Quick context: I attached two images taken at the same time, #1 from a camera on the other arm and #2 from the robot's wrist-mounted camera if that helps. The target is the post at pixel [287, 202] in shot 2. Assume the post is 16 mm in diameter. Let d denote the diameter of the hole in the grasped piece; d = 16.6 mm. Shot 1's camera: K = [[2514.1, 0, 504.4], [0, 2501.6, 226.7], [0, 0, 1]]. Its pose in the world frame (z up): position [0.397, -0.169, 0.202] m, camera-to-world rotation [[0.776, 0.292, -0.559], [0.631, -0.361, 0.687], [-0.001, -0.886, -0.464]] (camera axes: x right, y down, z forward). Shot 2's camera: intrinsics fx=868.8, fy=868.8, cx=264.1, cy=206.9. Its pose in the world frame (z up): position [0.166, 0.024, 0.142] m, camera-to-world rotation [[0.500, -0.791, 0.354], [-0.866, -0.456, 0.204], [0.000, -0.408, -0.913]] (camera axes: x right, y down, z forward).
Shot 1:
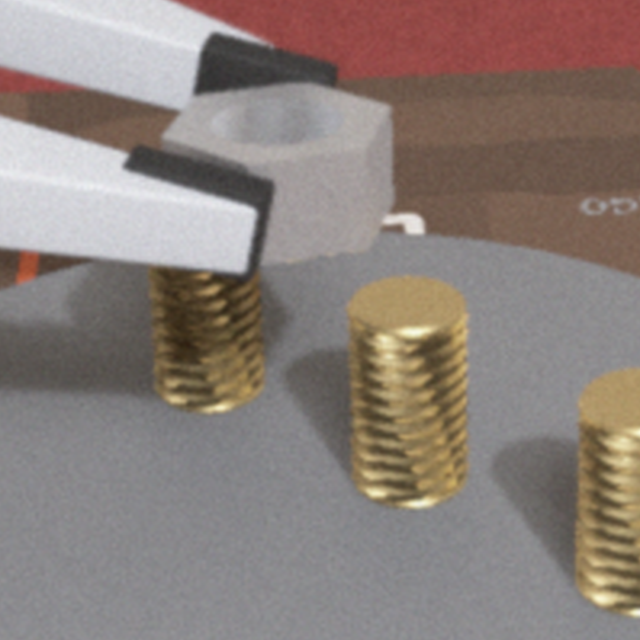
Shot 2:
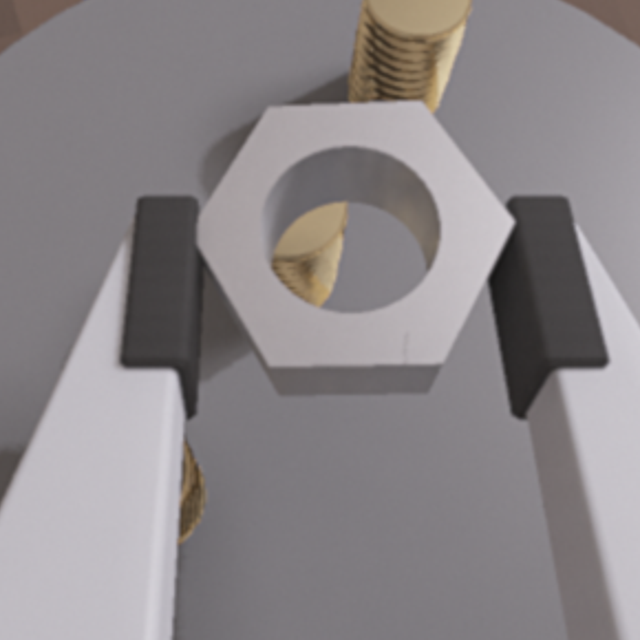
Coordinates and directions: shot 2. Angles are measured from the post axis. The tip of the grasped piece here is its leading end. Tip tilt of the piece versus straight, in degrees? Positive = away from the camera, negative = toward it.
+2°

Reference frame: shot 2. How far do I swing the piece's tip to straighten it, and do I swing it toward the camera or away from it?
2°, toward the camera

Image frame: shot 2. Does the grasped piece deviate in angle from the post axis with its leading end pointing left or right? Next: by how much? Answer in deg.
Right, 4°

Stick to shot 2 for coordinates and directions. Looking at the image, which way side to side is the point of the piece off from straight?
Right

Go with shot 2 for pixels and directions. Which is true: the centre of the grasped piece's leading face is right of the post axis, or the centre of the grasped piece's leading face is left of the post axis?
Right

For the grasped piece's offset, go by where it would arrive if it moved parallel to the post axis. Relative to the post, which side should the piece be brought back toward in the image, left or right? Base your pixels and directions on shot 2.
Left

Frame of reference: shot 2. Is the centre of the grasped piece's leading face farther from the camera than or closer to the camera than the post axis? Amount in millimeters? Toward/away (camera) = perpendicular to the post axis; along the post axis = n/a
Closer, 14 mm

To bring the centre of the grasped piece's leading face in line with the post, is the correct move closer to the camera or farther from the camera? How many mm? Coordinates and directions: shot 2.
Farther, 14 mm

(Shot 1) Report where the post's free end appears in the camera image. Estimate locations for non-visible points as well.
(407, 302)

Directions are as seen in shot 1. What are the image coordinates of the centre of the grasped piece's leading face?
(282, 221)

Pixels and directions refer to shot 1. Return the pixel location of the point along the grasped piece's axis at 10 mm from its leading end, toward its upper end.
(279, 148)

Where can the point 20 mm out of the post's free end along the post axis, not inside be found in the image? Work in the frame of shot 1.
(404, 165)

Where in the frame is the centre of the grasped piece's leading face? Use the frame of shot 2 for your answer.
(348, 274)

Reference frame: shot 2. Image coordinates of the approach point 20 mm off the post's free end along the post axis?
(292, 124)

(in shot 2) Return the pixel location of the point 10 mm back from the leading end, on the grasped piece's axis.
(349, 240)

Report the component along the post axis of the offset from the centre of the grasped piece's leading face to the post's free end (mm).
14 mm

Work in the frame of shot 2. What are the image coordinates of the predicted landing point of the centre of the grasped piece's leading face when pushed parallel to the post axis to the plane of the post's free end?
(338, 312)

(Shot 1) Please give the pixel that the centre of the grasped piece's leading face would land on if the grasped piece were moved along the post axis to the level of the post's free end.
(287, 315)

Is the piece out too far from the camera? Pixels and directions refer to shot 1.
No
